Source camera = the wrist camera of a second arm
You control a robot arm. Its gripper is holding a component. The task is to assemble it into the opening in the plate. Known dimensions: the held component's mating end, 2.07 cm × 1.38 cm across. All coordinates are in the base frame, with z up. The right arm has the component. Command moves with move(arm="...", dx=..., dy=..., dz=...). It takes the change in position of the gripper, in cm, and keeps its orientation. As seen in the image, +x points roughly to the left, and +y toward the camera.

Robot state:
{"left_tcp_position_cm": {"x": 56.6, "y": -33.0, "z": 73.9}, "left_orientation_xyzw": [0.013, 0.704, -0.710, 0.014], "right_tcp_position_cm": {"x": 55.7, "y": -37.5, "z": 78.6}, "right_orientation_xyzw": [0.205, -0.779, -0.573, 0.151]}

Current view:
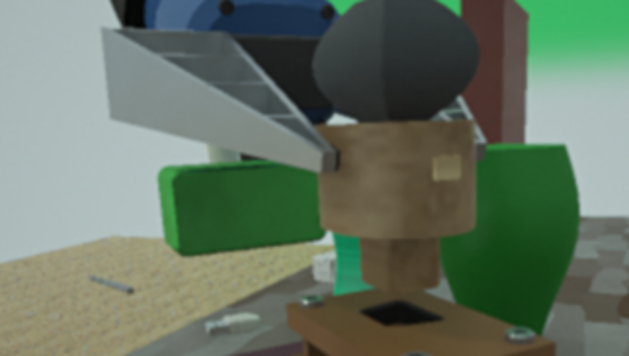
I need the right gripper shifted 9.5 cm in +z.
move(arm="right", dx=0.0, dy=0.0, dz=9.5)
